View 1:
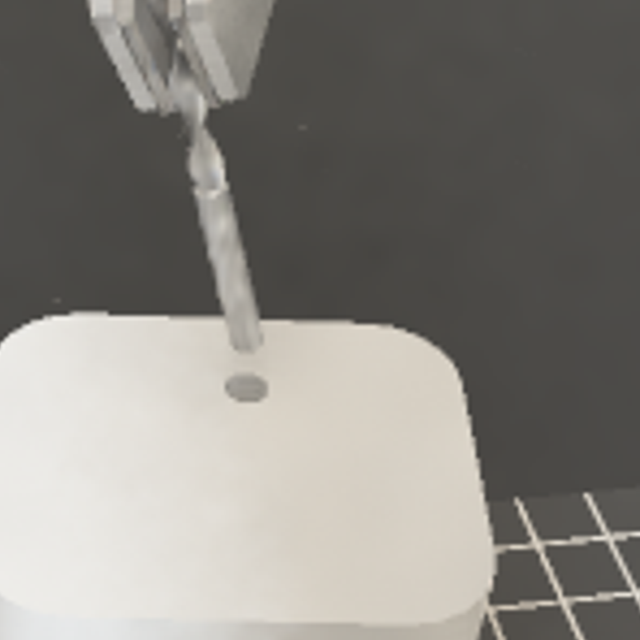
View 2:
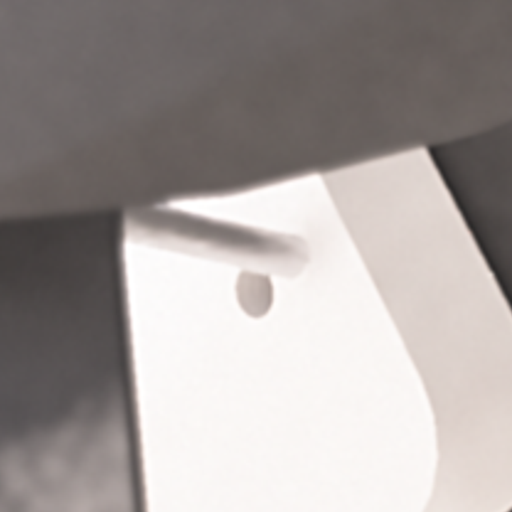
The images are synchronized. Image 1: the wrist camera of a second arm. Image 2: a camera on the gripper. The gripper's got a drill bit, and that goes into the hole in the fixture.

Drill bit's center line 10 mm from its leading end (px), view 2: (211, 238)
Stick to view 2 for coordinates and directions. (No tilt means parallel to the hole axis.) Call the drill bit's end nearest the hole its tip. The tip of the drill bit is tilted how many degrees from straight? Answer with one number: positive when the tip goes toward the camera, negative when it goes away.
+3°
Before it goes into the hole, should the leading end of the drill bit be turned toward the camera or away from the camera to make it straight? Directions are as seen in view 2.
away
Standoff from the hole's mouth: 0.8 mm
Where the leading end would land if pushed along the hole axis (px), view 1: (248, 349)
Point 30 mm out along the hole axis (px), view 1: (268, 183)
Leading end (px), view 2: (296, 258)
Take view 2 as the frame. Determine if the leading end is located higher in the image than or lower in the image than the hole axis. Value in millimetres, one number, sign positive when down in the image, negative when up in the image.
-2.6
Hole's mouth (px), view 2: (254, 291)
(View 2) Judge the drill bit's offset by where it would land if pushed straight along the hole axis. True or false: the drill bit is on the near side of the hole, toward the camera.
True
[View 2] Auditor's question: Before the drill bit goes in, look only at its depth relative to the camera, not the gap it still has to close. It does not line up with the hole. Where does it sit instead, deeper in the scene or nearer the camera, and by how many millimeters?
Nearer the camera, 6.9 mm
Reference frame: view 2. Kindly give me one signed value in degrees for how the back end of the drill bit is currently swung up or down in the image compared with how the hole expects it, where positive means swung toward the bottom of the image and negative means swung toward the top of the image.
-15°
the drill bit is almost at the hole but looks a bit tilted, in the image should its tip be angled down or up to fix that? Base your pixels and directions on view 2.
its tip should be angled up.
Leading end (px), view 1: (248, 344)
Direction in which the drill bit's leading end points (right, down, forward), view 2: [0.85, 0.17, 0.50]
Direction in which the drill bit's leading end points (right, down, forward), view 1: [0.20, 0.74, 0.64]
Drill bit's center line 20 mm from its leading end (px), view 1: (216, 211)
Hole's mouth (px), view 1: (246, 387)
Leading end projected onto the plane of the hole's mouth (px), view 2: (302, 257)
